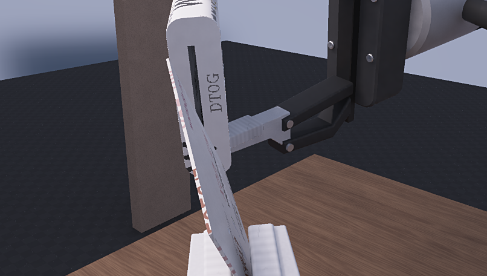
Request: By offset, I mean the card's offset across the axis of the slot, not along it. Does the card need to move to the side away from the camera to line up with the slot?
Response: Yes
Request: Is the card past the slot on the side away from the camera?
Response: No
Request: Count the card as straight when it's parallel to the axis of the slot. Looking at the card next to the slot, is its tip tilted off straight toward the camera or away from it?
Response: Its tip is tilted off toward the camera.
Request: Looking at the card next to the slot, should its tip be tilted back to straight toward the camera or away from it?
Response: Its tip should be tilted back away from the camera.
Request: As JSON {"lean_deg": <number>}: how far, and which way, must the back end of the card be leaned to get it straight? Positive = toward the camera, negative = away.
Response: {"lean_deg": 3.6}
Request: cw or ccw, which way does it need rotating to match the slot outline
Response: cw
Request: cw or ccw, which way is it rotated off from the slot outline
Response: ccw
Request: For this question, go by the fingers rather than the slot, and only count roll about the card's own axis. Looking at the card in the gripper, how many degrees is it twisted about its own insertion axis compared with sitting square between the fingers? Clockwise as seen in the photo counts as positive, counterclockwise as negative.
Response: -16.5°
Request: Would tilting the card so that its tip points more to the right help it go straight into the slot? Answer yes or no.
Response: yes
